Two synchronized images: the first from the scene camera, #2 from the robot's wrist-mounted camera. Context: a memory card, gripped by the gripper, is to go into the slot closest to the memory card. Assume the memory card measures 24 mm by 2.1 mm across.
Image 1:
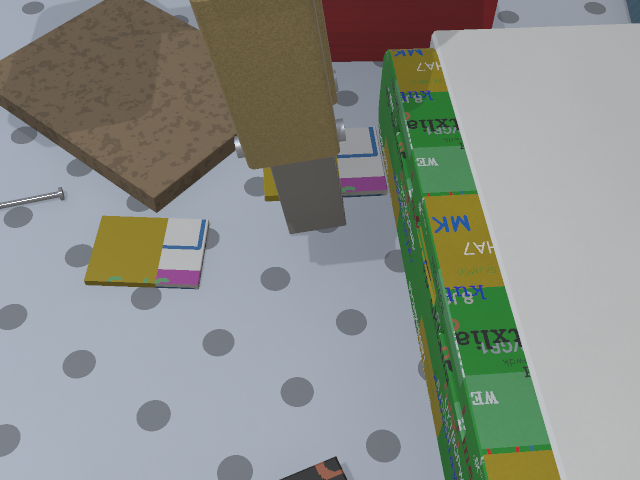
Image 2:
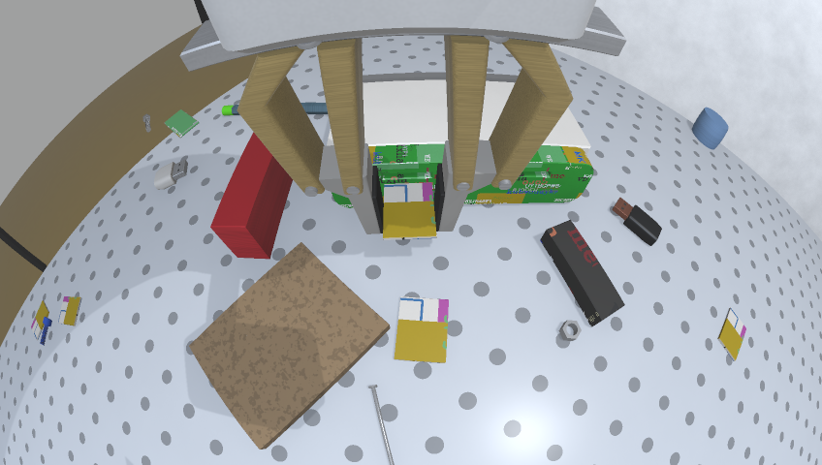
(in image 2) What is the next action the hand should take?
It's lined up and straight, so guide it straight in.
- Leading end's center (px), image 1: (381, 160)
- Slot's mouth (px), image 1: (404, 159)
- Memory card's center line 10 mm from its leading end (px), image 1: (344, 161)
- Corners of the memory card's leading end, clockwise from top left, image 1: (375, 126), (387, 189), (387, 195), (375, 132)
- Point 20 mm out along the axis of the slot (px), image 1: (330, 162)
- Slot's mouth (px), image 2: (406, 176)
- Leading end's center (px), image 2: (408, 184)
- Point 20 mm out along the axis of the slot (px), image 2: (408, 206)
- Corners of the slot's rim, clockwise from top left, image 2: (382, 174), (431, 172), (431, 177), (382, 179)
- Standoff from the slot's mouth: 6 mm
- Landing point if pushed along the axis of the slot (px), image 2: (407, 175)
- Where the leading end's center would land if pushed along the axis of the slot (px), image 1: (404, 158)

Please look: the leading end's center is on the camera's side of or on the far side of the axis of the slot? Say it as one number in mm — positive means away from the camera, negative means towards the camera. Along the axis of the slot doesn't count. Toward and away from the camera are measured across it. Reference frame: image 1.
-1

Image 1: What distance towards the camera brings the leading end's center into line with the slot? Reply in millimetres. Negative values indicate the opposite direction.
-1
